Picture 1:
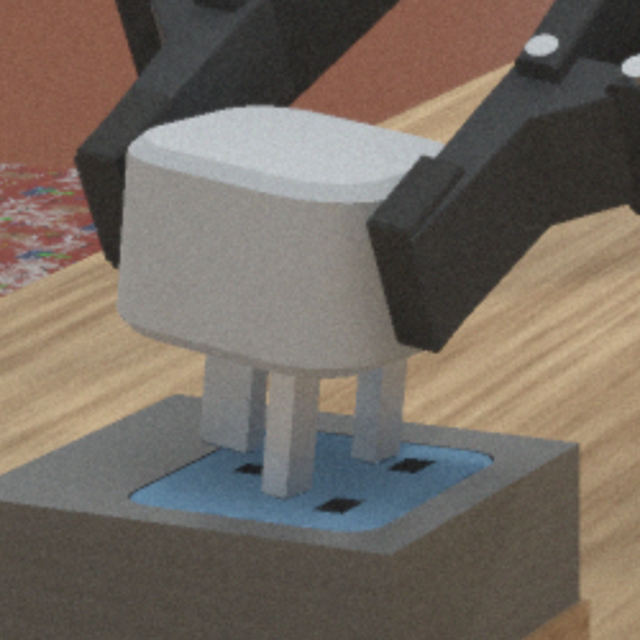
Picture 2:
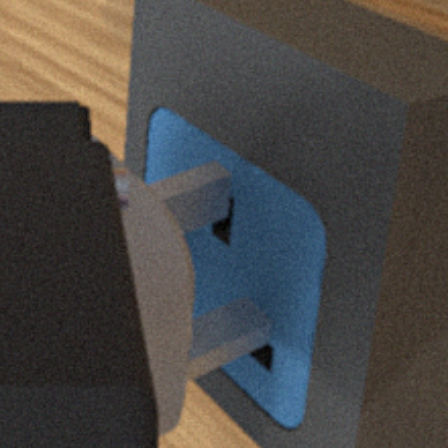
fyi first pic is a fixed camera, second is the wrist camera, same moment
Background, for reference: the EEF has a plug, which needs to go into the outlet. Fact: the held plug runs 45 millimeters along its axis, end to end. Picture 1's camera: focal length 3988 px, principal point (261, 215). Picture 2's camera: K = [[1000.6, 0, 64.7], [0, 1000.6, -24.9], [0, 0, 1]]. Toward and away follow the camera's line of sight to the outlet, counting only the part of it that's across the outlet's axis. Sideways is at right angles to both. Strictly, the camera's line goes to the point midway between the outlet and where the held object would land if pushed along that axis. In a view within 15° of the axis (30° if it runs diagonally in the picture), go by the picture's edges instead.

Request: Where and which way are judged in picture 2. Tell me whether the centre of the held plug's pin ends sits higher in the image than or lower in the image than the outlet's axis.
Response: higher

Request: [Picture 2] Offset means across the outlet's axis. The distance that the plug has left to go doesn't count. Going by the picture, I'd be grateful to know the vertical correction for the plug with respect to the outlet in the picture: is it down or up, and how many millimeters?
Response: Down, 4.5 mm

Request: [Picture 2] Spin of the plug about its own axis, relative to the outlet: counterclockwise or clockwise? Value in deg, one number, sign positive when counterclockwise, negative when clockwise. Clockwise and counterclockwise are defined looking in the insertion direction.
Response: -6

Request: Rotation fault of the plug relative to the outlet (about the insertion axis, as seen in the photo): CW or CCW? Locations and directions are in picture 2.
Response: CW

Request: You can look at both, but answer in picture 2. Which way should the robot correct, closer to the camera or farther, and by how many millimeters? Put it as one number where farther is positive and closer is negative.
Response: +5.2 mm

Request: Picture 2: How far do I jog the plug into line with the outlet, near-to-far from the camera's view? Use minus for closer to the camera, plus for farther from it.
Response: +5.2 mm

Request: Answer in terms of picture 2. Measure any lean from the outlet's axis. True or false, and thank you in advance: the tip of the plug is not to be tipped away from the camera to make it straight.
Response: False

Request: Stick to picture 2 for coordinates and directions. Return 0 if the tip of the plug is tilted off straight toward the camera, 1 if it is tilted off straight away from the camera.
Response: 0

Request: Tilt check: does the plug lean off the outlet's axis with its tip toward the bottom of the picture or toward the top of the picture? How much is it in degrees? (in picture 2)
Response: 5° up

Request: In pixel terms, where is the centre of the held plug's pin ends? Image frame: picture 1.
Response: (274, 459)

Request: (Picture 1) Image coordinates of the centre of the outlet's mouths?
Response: (314, 477)

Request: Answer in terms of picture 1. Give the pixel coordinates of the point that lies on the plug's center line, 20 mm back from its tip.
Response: (285, 321)

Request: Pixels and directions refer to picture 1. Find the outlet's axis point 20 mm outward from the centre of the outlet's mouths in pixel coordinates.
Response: (312, 336)

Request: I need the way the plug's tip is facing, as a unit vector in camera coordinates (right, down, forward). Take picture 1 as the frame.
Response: [-0.08, 0.96, 0.25]

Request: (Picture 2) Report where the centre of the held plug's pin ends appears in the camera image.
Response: (220, 226)

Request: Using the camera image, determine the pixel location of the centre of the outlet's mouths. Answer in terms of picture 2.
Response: (218, 258)

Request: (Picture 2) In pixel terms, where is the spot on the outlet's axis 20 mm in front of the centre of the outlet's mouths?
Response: (113, 290)

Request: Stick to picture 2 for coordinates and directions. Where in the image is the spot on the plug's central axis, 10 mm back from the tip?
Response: (167, 247)

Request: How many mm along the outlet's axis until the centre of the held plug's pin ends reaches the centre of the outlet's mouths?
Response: 1.5 mm

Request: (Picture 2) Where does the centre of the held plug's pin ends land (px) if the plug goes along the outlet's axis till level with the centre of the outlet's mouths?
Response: (227, 224)

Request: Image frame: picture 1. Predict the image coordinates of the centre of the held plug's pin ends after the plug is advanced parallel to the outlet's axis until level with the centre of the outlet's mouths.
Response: (274, 469)

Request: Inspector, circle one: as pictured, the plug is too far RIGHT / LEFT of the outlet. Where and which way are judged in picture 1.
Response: Left

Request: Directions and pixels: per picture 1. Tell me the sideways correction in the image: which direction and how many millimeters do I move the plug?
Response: Right, 5.4 mm

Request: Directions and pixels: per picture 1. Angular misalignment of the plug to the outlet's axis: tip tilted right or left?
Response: left
